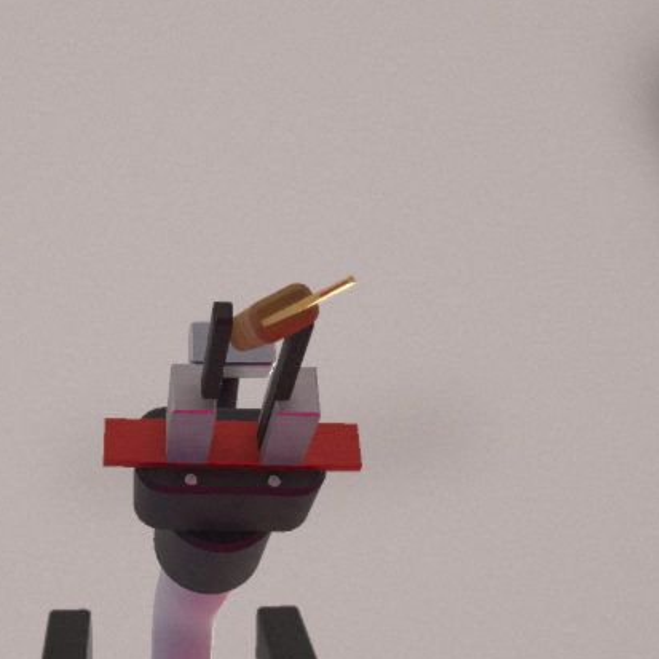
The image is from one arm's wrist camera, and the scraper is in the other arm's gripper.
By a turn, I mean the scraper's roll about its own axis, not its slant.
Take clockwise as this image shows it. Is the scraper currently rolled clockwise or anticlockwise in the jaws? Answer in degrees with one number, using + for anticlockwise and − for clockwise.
+29

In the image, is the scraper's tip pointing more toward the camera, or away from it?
toward
